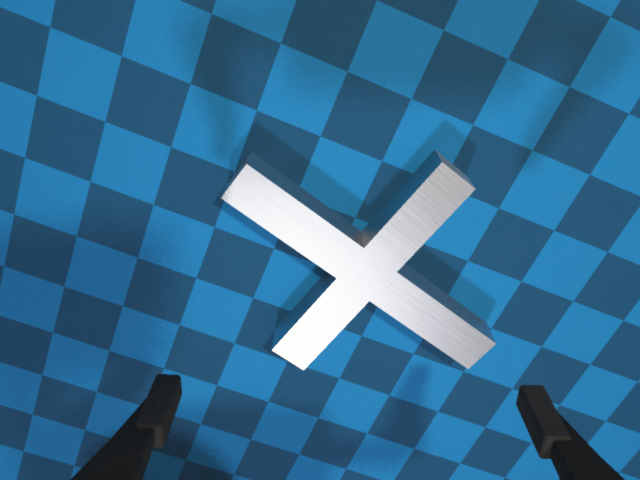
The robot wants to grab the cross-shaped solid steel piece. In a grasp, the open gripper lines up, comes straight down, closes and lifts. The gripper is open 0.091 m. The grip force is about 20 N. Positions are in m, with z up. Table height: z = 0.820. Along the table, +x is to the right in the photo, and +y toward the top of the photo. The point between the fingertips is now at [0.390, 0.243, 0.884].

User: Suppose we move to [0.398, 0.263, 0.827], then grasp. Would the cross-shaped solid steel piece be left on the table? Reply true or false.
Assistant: false
